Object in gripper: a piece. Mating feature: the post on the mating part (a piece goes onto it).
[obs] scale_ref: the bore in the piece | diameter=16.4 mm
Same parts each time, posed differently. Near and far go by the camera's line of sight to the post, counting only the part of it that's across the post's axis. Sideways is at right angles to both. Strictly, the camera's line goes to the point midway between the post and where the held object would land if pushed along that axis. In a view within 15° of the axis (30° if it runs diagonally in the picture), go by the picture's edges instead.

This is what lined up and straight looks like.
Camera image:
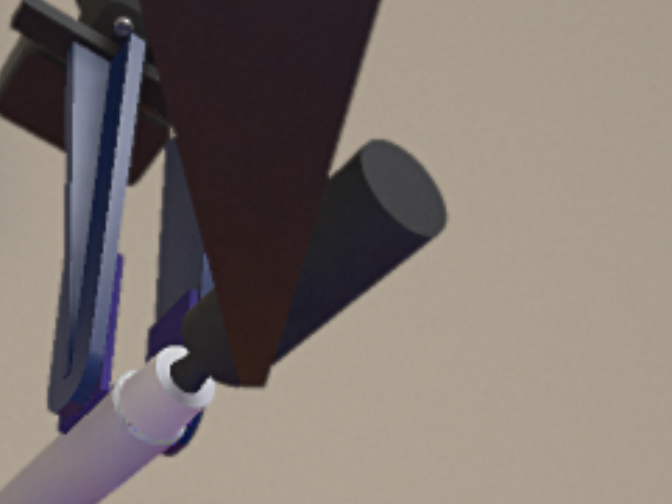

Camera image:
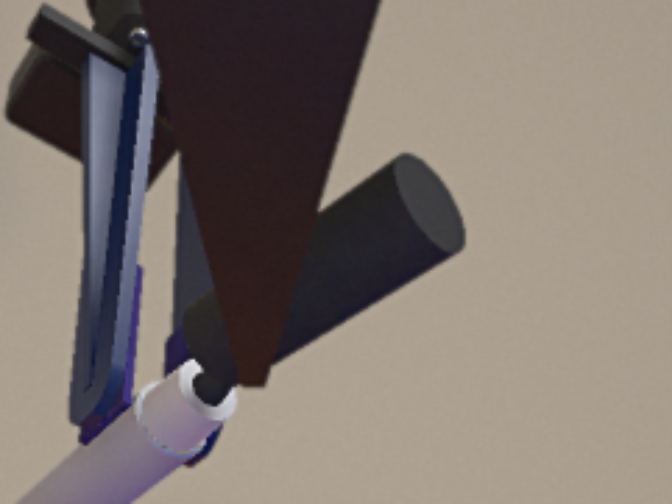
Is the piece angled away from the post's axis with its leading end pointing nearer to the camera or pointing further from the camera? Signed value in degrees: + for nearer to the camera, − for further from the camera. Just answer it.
5
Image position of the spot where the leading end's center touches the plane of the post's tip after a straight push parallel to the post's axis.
(207, 352)

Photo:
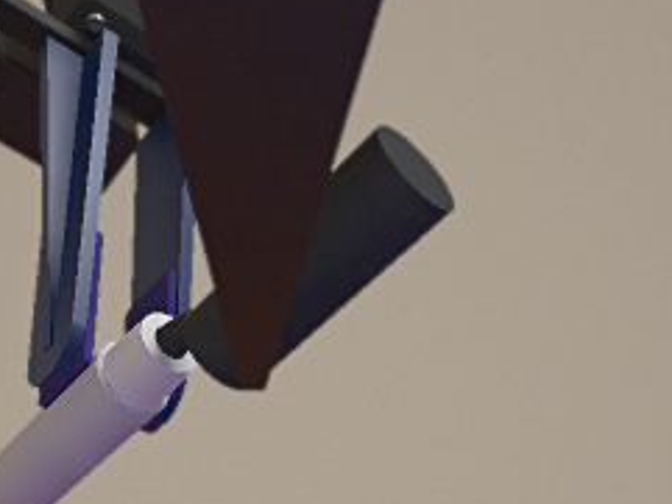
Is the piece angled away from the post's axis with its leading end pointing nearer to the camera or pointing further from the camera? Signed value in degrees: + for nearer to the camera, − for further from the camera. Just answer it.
8
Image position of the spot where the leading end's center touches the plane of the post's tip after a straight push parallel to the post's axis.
(210, 360)

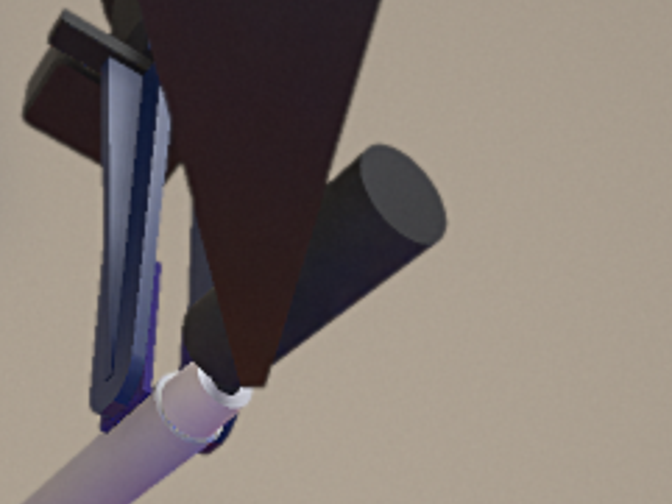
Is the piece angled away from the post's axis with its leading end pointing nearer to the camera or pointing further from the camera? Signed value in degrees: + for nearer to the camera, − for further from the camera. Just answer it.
-2
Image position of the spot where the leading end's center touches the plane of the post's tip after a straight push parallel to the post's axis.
(202, 360)

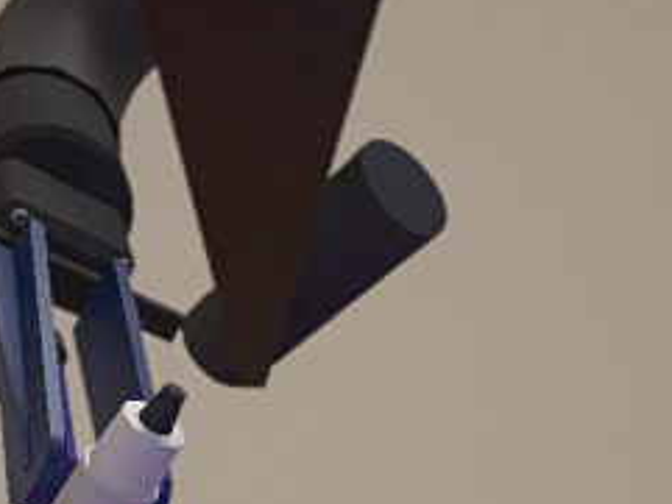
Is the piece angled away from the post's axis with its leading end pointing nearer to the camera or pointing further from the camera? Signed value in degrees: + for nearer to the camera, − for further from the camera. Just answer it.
-22
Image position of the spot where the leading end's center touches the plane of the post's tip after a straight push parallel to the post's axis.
(188, 395)

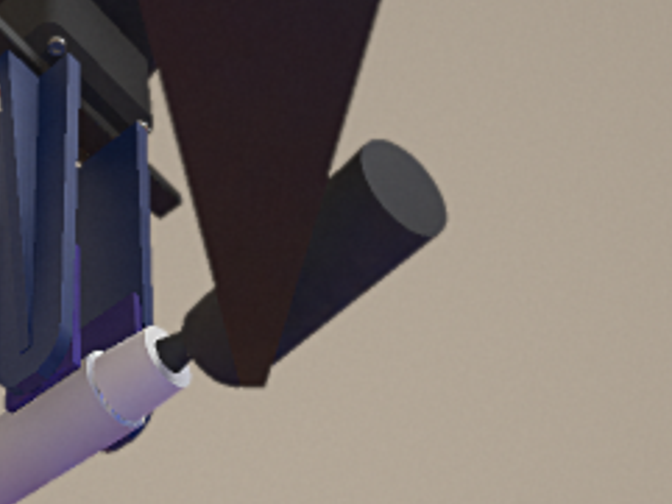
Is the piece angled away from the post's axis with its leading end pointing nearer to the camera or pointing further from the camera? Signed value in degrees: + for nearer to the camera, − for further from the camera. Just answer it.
-19
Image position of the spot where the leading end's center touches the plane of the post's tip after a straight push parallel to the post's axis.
(208, 354)

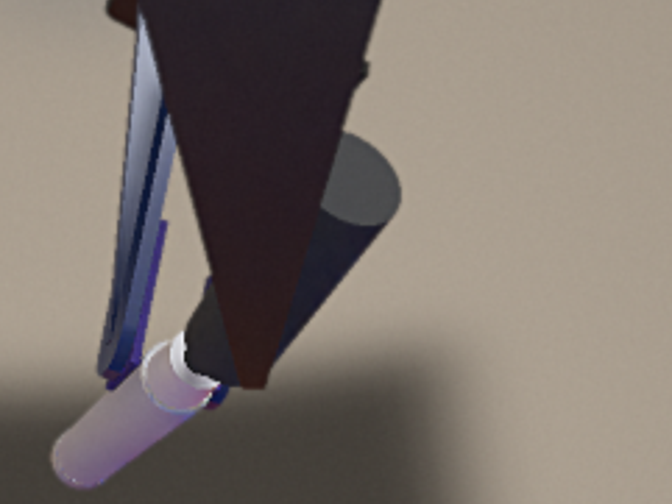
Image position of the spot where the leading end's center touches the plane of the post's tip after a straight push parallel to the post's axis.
(198, 371)
